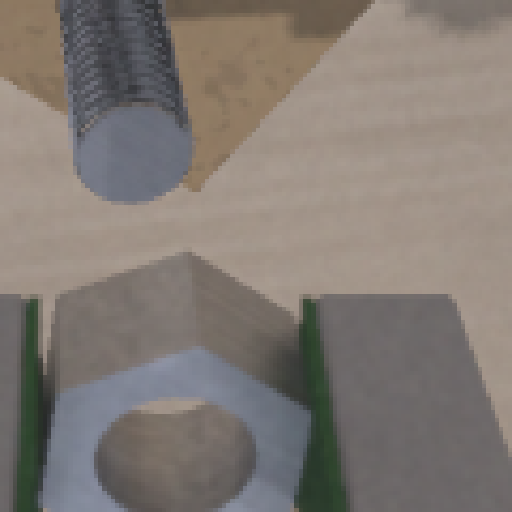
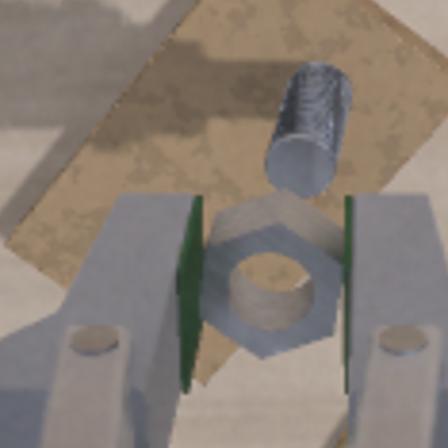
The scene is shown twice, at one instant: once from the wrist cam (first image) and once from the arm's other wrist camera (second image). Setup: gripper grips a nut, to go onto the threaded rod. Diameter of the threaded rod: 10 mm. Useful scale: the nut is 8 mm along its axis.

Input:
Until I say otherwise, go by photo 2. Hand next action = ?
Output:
Tilt the nut's back end 3 degrees left, pivoting on its leading end. Move the nut 0.6 mm closer to the camera. Then slide it straight on.
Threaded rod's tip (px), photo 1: (134, 157)
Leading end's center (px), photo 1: (166, 355)
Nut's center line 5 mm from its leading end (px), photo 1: (171, 415)
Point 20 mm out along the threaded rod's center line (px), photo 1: (163, 347)
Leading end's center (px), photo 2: (277, 254)
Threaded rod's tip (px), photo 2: (299, 168)
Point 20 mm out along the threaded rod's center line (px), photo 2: (278, 244)
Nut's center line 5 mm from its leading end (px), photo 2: (273, 276)
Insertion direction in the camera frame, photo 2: [0.08, -0.34, 0.94]
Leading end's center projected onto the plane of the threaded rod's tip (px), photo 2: (299, 172)
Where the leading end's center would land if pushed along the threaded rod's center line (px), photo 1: (134, 151)

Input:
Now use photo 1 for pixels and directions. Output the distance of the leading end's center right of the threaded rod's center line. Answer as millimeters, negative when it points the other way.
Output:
0.1
